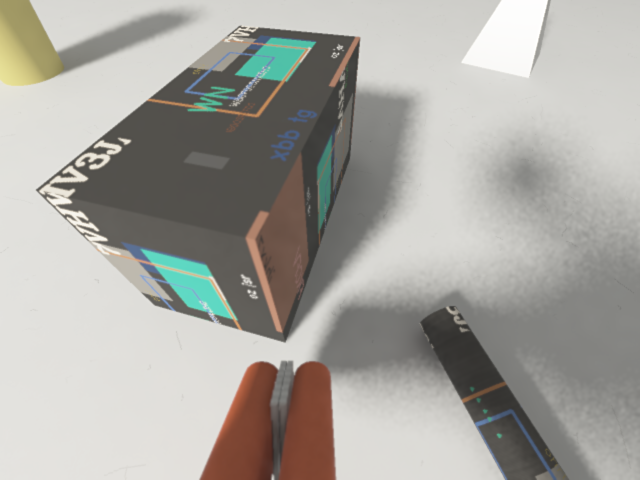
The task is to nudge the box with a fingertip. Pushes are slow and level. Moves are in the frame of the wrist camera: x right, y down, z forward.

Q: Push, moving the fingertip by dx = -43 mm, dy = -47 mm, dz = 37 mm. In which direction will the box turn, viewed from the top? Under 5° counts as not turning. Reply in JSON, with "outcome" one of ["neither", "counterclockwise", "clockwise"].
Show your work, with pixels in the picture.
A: The push goes from (288, 396) to (193, 236).
In the picture, it goes mostly up.
The center of mass is at (260, 167). Projected to the push's height, it's at (263, 182).
The push's line passes left of the center of mass.
Pushing up, left of the center of mass, turns it clockwise.
Answer: {"outcome": "clockwise"}
